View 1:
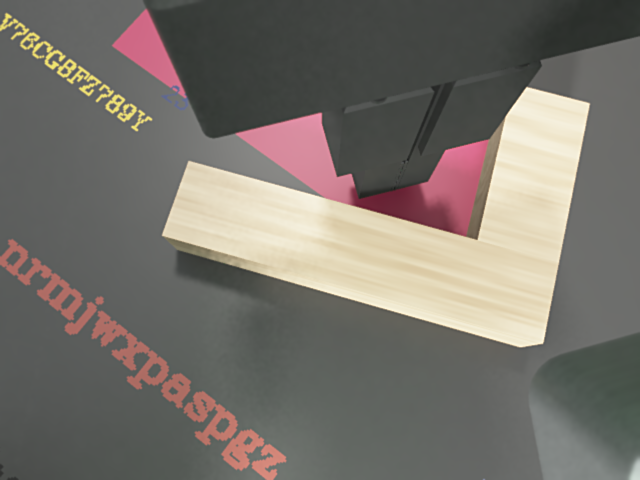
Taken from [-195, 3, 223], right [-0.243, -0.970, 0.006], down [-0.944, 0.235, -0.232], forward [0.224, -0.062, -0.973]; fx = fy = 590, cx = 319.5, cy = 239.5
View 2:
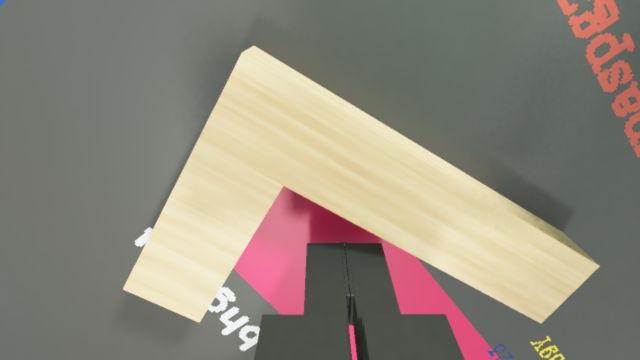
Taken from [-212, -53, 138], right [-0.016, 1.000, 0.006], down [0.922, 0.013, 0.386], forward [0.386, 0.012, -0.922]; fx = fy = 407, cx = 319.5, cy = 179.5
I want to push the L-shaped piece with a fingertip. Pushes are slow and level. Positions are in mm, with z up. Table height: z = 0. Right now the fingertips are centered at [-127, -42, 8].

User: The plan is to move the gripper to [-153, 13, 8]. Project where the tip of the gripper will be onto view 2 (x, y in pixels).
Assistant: [501, 196]

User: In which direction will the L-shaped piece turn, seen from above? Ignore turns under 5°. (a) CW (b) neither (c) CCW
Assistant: c
